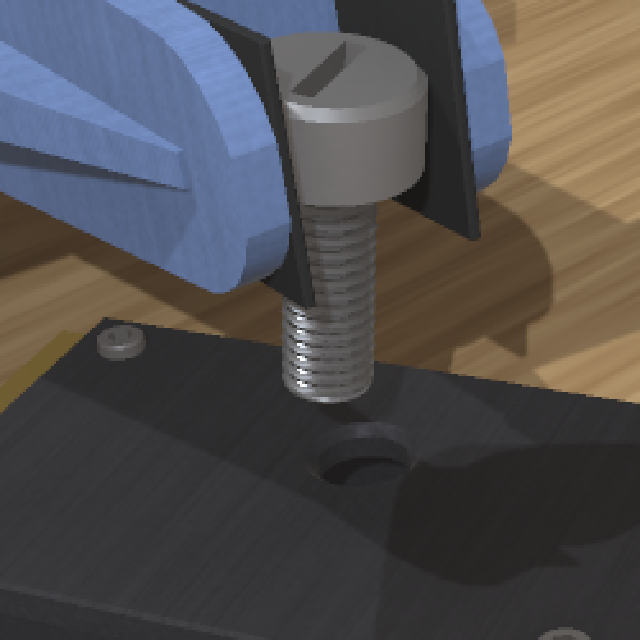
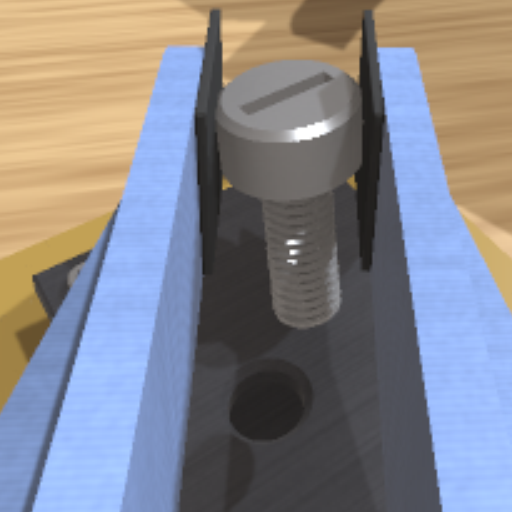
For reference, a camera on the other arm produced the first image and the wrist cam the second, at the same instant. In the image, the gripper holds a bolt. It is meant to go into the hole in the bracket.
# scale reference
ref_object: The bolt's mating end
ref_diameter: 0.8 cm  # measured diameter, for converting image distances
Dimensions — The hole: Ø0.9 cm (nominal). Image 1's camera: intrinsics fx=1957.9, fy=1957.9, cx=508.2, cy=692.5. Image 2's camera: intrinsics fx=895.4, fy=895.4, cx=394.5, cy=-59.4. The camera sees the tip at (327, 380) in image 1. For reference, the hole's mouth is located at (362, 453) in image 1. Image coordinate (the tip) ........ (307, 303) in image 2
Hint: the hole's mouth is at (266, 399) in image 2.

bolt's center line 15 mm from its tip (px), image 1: (328, 223)
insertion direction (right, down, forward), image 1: [0.05, 0.77, 0.64]
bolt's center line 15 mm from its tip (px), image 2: (297, 197)
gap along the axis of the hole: 11.3 mm
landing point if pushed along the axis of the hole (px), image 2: (307, 368)
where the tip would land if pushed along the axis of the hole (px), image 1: (341, 489)
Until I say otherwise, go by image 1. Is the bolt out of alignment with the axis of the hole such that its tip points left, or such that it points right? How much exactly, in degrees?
6 degrees left
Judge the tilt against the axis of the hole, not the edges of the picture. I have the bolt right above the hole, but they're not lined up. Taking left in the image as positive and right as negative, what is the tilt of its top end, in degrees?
-6°
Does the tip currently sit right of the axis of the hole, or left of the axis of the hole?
left
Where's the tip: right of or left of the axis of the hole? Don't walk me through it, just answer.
left
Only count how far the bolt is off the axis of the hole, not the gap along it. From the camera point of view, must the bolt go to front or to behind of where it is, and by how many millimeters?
To behind, 5.6 mm
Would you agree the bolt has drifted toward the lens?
Yes
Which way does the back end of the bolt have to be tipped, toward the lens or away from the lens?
Away from the lens
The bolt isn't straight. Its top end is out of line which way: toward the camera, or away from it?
toward
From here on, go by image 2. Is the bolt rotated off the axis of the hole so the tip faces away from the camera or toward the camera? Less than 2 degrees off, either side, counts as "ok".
toward
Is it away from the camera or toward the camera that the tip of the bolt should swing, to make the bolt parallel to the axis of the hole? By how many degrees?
6 degrees away
